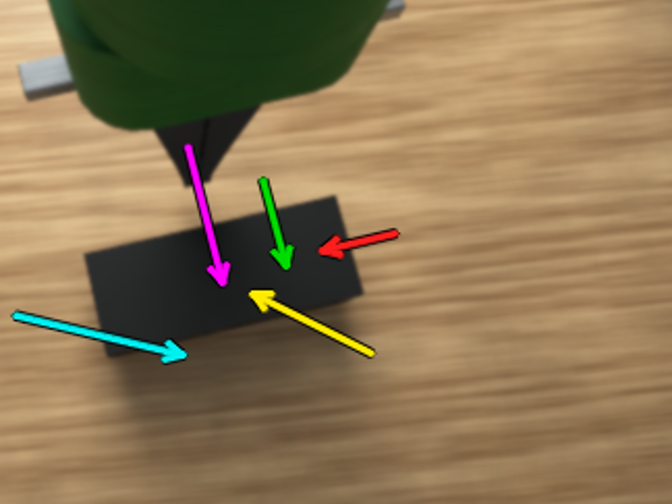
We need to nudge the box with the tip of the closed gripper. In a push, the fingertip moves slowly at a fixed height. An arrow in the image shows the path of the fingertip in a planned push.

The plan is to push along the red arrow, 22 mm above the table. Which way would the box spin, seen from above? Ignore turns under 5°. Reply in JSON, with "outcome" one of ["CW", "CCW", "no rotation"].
{"outcome": "no rotation"}

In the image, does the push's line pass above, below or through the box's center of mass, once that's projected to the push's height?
Through it

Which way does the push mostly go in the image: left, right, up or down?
left

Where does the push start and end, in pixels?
From [395, 233] to [322, 250]
